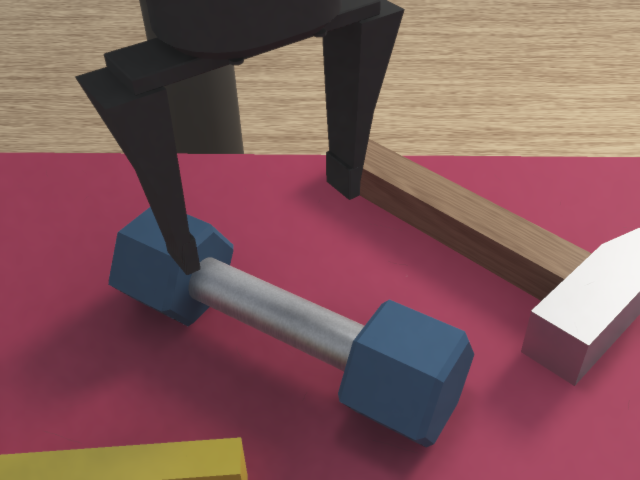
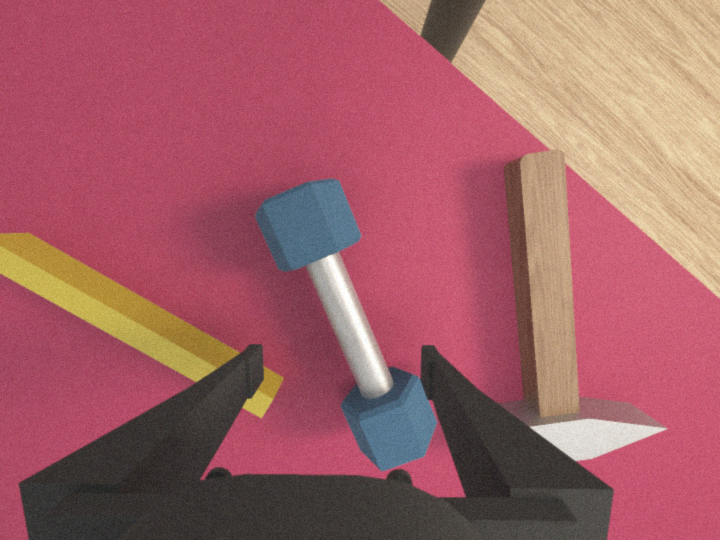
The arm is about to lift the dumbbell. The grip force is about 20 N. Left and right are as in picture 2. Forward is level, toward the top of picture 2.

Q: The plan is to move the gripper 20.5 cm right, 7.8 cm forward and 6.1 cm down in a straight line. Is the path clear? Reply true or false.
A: true
